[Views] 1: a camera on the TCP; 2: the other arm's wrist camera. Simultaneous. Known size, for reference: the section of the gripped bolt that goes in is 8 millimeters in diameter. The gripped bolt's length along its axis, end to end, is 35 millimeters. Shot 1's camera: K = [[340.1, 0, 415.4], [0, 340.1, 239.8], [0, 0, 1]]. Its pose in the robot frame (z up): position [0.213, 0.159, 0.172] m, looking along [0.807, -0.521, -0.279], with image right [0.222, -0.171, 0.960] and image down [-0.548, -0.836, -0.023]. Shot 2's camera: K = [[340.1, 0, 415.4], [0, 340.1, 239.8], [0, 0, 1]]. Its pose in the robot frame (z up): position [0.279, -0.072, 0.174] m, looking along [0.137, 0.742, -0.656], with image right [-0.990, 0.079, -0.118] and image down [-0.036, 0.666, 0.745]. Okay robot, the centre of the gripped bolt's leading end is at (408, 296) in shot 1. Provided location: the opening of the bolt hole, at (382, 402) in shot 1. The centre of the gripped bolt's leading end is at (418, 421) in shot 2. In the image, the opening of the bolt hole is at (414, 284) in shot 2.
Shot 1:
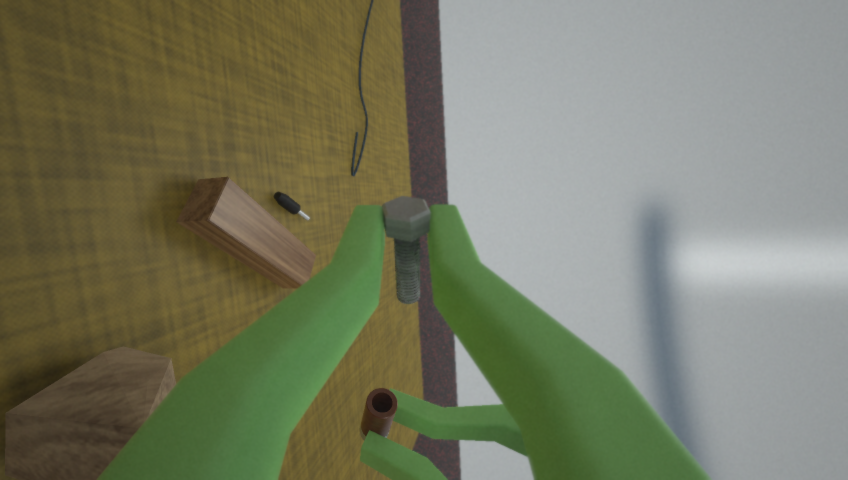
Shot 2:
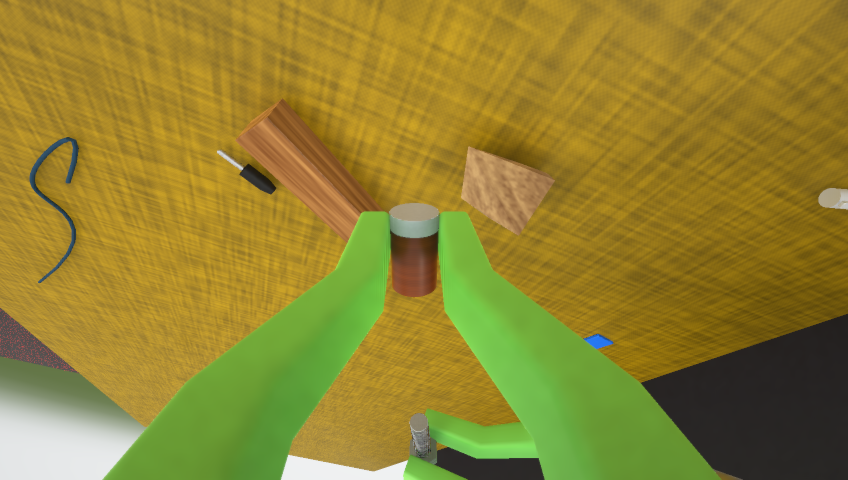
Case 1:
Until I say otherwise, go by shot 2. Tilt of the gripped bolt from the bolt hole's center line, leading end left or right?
left

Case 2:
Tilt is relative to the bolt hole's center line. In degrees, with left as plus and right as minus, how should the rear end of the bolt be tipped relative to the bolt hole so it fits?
+4°

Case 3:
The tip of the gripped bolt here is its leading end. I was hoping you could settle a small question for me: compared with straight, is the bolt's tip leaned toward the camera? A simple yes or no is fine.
Yes

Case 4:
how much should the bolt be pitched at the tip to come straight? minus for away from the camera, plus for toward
-12°

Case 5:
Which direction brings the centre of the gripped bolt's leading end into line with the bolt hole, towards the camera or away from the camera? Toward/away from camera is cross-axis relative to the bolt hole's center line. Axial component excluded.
towards

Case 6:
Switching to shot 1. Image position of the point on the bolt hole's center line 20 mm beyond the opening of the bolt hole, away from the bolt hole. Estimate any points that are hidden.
(389, 377)

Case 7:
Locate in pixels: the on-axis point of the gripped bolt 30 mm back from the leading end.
(406, 220)

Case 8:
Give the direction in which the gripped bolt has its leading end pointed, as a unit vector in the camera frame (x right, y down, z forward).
[0.01, 0.82, 0.58]

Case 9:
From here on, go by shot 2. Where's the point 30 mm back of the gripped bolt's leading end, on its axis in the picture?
(423, 450)

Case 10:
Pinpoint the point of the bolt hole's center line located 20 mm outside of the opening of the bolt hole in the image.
(414, 332)

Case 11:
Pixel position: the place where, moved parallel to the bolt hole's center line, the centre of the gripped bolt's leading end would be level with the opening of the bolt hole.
(420, 282)

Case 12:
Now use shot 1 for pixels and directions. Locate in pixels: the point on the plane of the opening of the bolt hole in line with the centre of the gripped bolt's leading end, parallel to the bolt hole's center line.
(377, 404)

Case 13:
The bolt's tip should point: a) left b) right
a

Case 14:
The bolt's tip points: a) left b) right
b
